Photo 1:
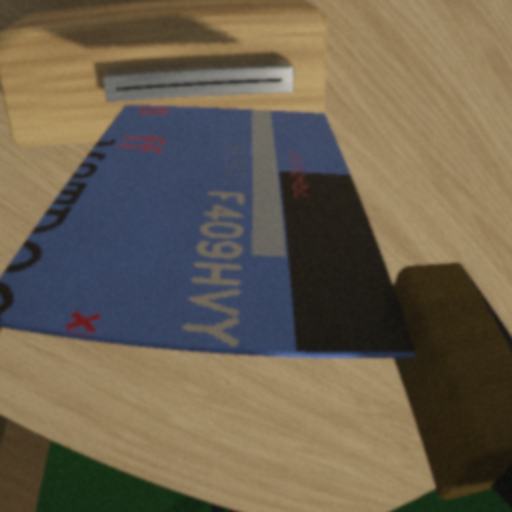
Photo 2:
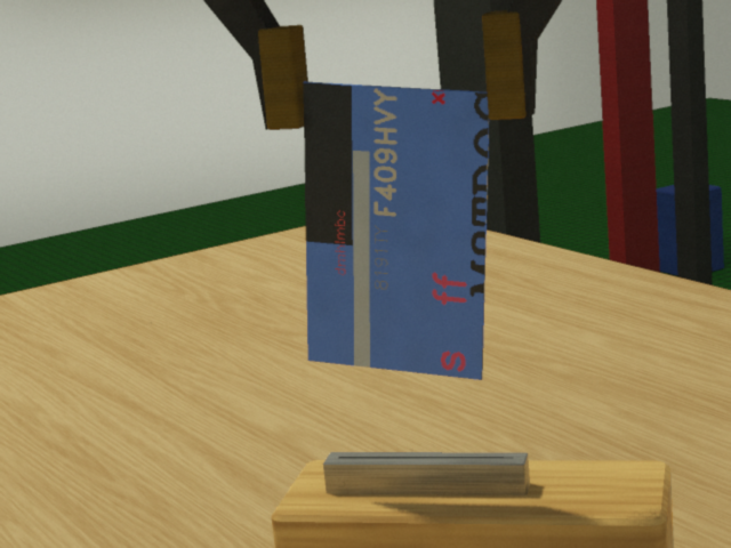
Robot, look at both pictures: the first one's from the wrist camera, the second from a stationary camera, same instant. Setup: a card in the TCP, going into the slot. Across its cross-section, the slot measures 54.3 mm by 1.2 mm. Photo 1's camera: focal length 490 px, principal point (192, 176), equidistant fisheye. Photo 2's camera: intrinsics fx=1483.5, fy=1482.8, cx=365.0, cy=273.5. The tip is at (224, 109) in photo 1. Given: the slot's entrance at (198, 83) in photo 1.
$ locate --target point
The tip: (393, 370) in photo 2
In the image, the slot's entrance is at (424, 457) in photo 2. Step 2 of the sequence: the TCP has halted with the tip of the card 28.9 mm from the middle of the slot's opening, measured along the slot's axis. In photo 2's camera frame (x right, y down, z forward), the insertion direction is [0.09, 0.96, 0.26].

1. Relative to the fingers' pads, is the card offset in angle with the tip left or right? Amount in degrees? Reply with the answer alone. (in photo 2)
6° left

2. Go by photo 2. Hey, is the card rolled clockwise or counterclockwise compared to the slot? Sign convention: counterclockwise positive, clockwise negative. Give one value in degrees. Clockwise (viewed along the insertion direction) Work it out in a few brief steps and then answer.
Across its tip, its midline runs from (312, 361) to (477, 379)
Matched to the slot, that would run from (311, 362) to (478, 377)
So it's rolled about 3° clockwise
=> -3

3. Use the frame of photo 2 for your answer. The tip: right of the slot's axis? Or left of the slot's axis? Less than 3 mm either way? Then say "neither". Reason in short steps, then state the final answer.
Tip at (393, 370), slot at (424, 457)
Gap along the axis ≈ 28.9 mm
Pushed straight in, it lands at (402, 459)
Its miss has a component of 22.4 px left
Scale that way ≈ 3.29 px/mm
Offset = 22.4 / 3.29 = 6.8 mm
=> left

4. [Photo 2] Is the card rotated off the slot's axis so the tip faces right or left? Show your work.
Tip at (393, 370)
50 mm back along its center line: (394, 209)
If it were straight, that would be at (378, 207)
The difference has a component of 15.5 px right
At about 3.46 px/mm, that's 15.5 / 3.46 = 4.5 mm
Its rear end leans asin(4.5 / 50) = 5° that way, so its tip points left
=> left

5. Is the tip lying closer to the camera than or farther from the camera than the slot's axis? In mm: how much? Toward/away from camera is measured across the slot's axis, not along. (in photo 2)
0.2 mm closer

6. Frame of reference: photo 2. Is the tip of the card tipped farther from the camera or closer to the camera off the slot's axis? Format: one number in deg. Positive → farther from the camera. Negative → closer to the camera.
4

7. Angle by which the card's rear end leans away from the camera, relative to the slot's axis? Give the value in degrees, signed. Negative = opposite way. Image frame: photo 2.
-4
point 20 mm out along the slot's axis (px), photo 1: (199, 105)
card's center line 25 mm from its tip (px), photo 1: (218, 144)
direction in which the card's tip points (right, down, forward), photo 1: [0.11, -0.44, 0.89]
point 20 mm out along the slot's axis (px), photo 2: (419, 395)
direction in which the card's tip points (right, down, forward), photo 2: [0.00, 0.94, 0.33]
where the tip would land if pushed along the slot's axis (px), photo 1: (219, 77)
